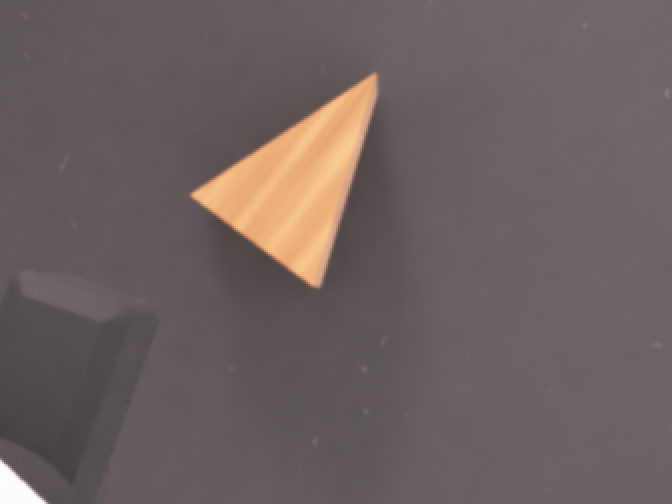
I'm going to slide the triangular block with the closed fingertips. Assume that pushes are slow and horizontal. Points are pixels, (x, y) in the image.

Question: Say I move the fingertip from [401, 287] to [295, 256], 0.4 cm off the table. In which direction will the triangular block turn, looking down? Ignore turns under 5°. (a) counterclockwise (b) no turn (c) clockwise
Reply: c

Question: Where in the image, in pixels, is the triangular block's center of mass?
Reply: [298, 189]

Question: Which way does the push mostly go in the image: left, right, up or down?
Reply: left
